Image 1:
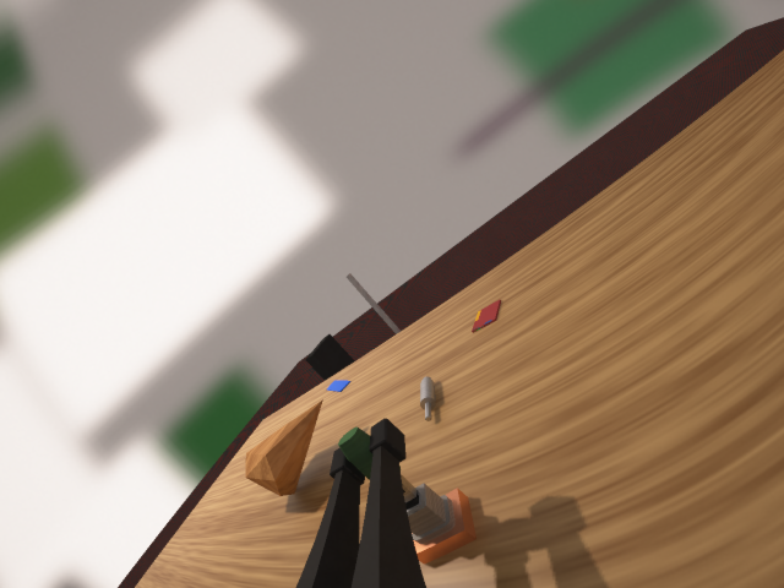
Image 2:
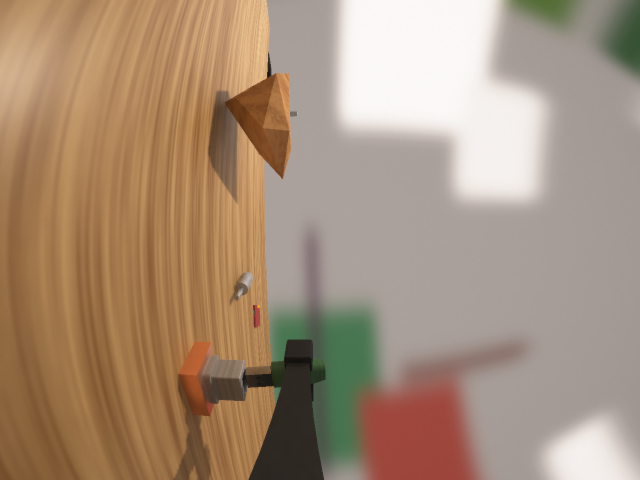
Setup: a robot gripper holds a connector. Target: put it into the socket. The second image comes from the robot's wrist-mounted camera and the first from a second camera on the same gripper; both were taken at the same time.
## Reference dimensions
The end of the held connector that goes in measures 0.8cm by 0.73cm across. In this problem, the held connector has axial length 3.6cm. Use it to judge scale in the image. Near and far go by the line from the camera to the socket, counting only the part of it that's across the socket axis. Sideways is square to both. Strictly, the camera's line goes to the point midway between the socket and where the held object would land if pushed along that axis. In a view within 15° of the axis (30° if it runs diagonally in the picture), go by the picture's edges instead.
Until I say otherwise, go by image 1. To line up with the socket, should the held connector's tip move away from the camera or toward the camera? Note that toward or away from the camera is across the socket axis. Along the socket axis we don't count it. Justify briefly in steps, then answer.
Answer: Image 1: tip at (409, 496), socket at (410, 501)
Image 2: tip at (246, 376), socket at (244, 380)
Let g be the gap along the axis, d the offset away from image 1's camera, and s the offset to the right in image 1
s ≈ 1.6 mm
In image 1 it looks 1.8 mm out along the axis: 0.83 g + 0.56 d = 1.8
In image 2 it looks -2.0 mm across the axis (down is positive): -0.96 d + 0.28 s = -2.0
Solving: g = 0.4 mm, d = 2.6 mm
Final answer: Toward
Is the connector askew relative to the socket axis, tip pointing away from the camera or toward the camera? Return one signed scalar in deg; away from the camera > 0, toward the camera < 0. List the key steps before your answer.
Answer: Tip at (409, 496)
30 mm back along its center line: (359, 447)
If it were straight, that would be at (358, 451)
The difference has a component of 2.9 px away from the camera
At about 1.03 px/mm, that's 2.9 / 1.03 = 2.8 mm
Its back end leans asin(2.8 / 30) = 5° that way, so its tip points toward the camera
Final answer: -5
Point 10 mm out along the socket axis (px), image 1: (393, 488)
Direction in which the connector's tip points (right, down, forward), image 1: [0.65, 0.76, 0.04]
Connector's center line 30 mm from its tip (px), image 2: (310, 371)
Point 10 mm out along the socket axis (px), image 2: (266, 380)
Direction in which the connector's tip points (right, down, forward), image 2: [-0.98, 0.07, -0.16]
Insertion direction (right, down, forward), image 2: [-1.00, 0.03, -0.06]
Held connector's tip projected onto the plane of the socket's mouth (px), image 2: (245, 376)
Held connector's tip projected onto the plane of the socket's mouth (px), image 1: (410, 496)
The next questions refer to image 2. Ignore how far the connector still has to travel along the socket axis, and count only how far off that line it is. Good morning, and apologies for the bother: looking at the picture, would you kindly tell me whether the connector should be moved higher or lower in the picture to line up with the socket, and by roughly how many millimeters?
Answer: Lower, by 1.9 mm
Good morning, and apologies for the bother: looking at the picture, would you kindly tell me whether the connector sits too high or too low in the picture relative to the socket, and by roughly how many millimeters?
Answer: Too high, by 1.9 mm
